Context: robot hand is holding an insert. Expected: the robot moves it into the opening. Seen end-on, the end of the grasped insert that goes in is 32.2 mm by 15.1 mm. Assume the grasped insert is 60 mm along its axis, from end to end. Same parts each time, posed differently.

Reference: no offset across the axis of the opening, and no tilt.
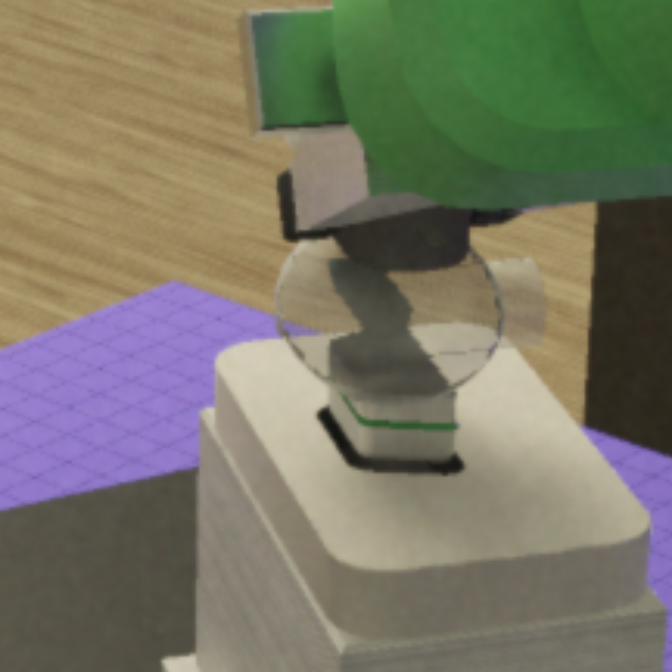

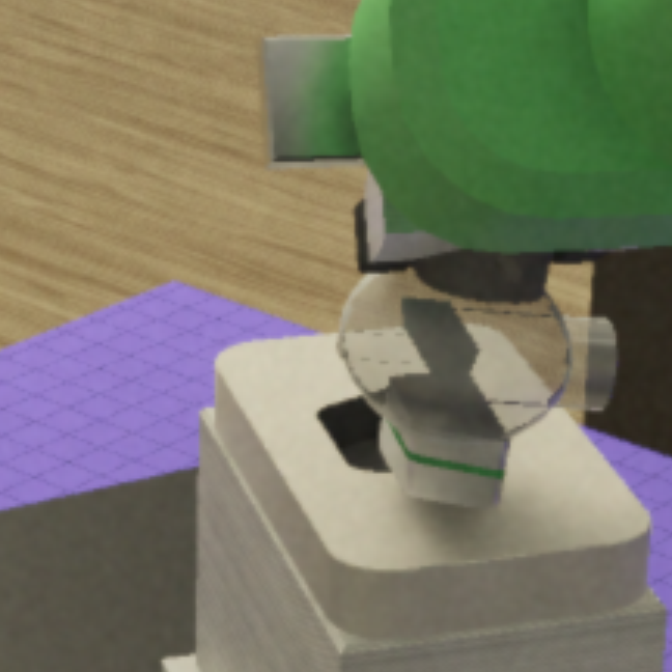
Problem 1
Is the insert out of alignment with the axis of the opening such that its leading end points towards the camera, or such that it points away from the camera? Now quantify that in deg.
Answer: towards, 5°
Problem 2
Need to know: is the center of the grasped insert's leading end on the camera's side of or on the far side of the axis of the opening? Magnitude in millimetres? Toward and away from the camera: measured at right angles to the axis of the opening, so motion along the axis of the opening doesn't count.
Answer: camera's side, 24.1 mm
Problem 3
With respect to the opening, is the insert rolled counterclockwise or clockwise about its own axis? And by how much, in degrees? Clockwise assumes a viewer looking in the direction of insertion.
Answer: clockwise, 6°
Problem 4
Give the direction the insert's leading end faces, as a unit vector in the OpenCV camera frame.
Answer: [-0.20, 0.95, 0.24]
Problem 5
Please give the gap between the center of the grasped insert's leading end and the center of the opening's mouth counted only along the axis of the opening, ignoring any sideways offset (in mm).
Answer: 4.7 mm

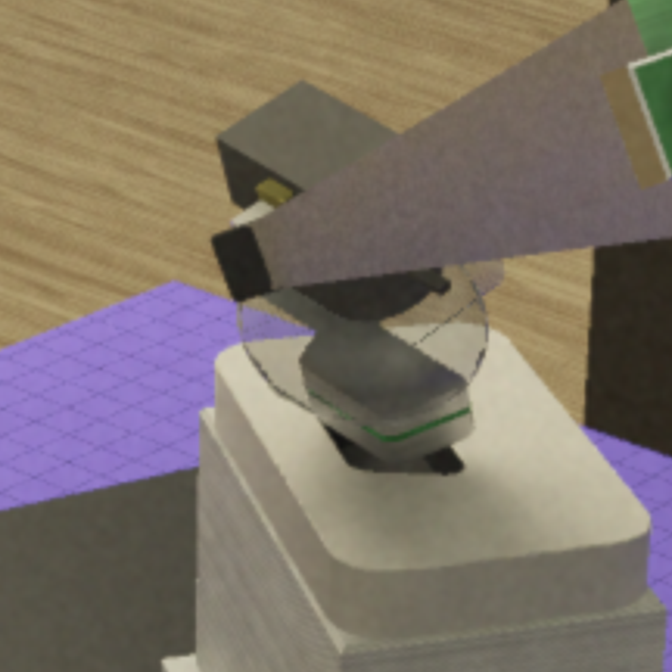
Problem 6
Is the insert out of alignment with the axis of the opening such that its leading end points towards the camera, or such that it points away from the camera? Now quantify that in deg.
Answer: away, 18°
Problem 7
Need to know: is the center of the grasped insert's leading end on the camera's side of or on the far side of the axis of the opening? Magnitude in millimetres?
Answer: camera's side, 1.1 mm
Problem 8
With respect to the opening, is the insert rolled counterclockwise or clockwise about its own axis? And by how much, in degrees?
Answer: counterclockwise, 24°
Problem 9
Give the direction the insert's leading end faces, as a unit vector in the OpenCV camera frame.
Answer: [0.06, 0.77, 0.64]
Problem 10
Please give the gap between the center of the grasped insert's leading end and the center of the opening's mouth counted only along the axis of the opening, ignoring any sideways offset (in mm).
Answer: 3.6 mm

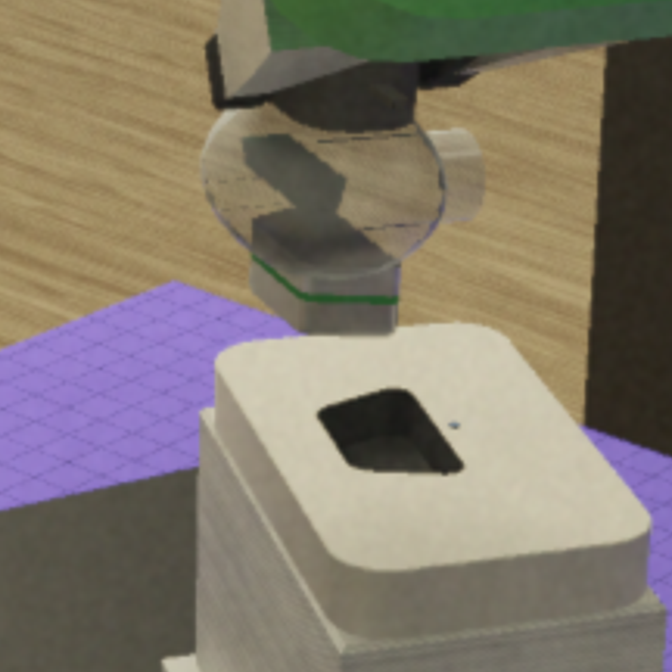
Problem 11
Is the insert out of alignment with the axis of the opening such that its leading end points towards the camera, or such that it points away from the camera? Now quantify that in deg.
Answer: towards, 2°
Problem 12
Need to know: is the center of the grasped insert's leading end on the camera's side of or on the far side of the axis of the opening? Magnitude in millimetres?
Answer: camera's side, 16.3 mm
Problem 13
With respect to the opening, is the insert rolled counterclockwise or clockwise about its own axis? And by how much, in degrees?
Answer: counterclockwise, 8°
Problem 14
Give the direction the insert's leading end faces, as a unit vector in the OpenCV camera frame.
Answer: [-0.12, 0.94, 0.31]
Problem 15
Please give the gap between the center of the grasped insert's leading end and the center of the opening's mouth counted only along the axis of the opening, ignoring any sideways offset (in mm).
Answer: 30.2 mm

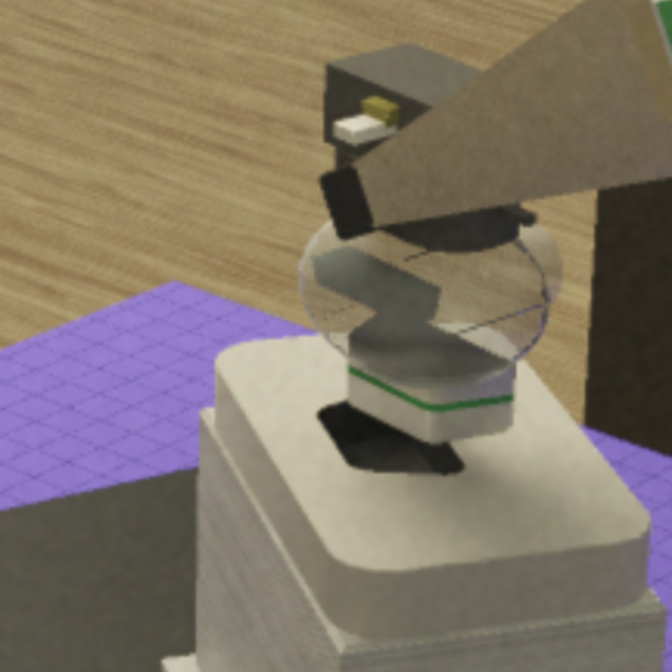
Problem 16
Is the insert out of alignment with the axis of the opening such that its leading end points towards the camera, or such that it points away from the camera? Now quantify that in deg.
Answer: 0°
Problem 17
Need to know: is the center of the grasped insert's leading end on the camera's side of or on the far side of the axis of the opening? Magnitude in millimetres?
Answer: camera's side, 3.3 mm
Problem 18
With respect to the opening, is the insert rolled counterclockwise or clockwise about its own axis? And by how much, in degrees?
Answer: counterclockwise, 25°
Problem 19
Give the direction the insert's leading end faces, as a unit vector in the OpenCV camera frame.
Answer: [-0.08, 0.93, 0.35]
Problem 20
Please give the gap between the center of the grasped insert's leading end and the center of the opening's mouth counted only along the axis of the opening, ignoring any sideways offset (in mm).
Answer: 5.8 mm

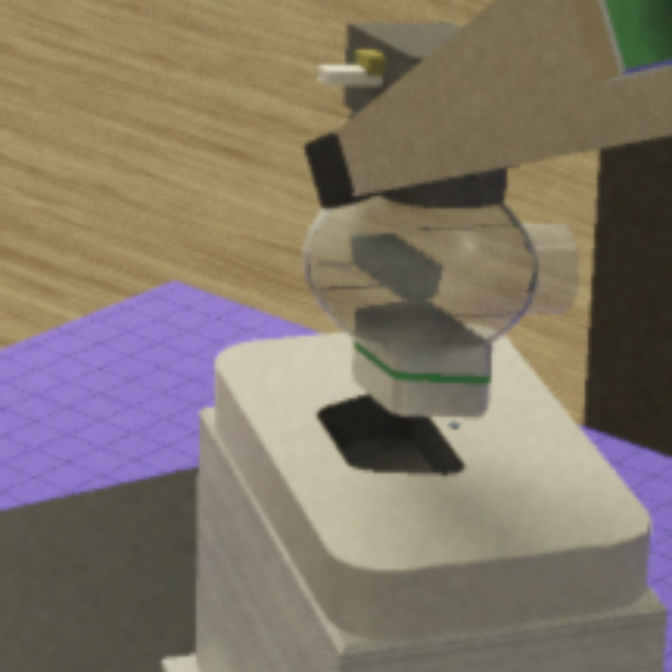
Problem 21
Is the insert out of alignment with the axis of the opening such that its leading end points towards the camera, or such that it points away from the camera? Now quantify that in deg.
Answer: towards, 9°
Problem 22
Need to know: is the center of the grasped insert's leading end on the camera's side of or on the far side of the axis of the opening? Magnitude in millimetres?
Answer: camera's side, 11.6 mm
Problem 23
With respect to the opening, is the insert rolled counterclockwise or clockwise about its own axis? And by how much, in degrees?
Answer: counterclockwise, 3°
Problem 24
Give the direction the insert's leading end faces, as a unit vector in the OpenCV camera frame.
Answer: [-0.08, 0.98, 0.20]
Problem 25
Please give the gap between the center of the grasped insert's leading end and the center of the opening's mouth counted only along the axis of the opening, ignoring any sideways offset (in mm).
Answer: 12.8 mm

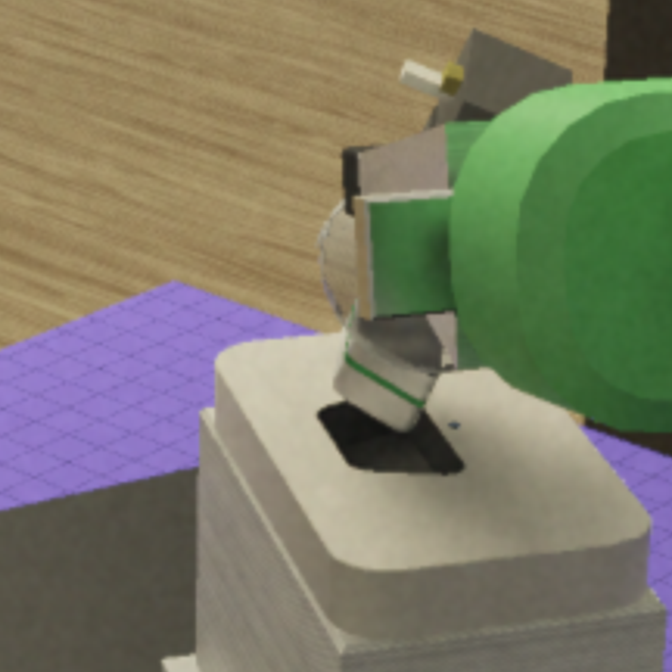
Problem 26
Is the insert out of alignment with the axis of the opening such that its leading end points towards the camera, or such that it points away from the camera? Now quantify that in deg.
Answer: away, 5°
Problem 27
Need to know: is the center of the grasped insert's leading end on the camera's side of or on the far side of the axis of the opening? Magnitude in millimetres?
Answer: far side, 6.3 mm
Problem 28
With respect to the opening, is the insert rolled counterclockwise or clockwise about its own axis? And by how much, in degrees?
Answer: clockwise, 20°
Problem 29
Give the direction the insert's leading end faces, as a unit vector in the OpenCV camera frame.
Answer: [-0.45, 0.82, 0.34]
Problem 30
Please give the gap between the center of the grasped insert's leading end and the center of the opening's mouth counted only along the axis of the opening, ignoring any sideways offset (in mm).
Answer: 7.9 mm

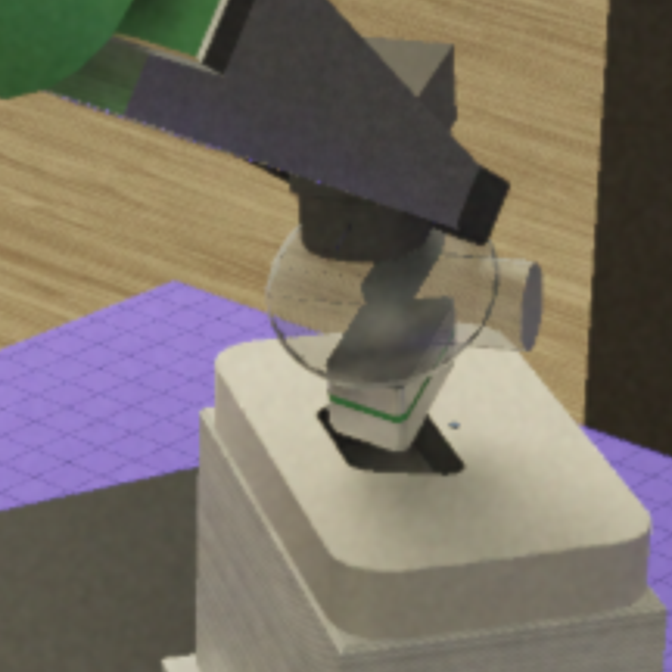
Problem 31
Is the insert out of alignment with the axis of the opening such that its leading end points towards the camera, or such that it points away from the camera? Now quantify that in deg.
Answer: away, 6°
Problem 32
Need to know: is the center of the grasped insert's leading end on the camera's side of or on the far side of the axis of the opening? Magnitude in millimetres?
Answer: camera's side, 4.7 mm
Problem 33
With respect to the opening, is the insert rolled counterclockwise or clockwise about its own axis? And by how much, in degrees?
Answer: clockwise, 33°
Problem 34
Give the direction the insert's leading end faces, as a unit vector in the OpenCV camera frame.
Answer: [-0.02, 0.89, 0.45]
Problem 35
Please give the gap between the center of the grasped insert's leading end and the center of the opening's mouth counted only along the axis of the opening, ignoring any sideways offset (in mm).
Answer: 8.3 mm
